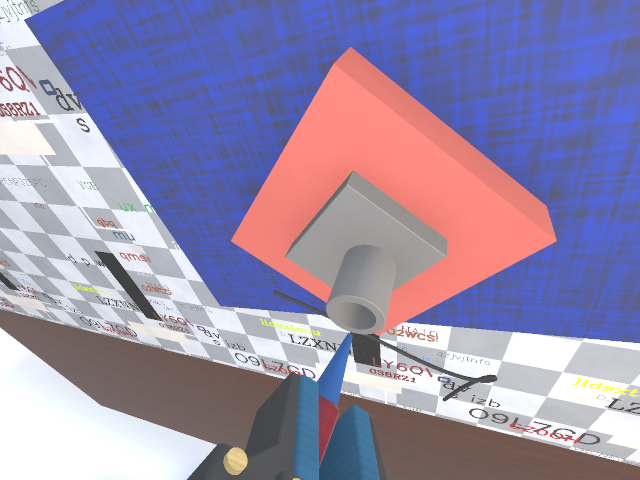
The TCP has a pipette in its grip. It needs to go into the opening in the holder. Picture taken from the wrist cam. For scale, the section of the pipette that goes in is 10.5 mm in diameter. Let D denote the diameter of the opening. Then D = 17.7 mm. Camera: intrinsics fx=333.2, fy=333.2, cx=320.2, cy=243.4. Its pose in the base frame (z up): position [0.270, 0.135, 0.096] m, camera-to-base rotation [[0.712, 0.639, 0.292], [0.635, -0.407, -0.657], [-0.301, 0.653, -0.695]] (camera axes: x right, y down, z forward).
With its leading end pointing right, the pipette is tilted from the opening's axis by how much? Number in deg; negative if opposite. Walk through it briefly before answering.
Leading end at [350, 334]
20 mm back along its center line: [330, 382]
If it were straight, that would be at [336, 383]
The difference has a component of 6.0 px left
At about 2.89 px/mm, that's 6.0 / 2.89 = 2.1 mm
Its tail end leans asin(2.1 / 20) = 6° that way, so its leading end points right
=> 6

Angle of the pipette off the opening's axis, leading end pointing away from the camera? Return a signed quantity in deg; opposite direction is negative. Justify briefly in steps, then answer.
Leading end at [350, 334]
20 mm back along its center line: [330, 382]
If it were straight, that would be at [336, 383]
The difference has a component of 2.2 px away from the camera
At about 1.23 px/mm, that's 2.2 / 1.23 = 1.8 mm
Its tail end leans asin(1.8 / 20) = 5° that way, so its leading end points towards the camera
=> -5

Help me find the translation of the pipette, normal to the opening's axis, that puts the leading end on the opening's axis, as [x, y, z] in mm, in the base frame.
[0.1, -0.6, 0.0]

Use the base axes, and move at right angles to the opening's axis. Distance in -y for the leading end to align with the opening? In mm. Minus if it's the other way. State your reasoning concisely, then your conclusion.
Move right ≈ -0.3 mm, along [0.80, 0.60, 0.00]
Move away from the camera ≈ 0.6 mm, along [0.60, -0.80, 0.00]
y: -0.3 × 0.6 + 0.6 × -0.8 = -0.7 mm
=> 0.7

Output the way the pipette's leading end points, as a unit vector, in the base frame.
[0.03, 0.14, -0.99]
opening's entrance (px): [354, 316]
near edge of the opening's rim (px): [358, 303]
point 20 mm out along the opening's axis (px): [342, 360]
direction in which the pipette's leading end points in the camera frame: [0.40, -0.68, 0.61]
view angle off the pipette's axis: 64 degrees

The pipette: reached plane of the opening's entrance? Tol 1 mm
no
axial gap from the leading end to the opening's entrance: 9.2 mm
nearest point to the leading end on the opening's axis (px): [349, 335]
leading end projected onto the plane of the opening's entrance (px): [355, 315]
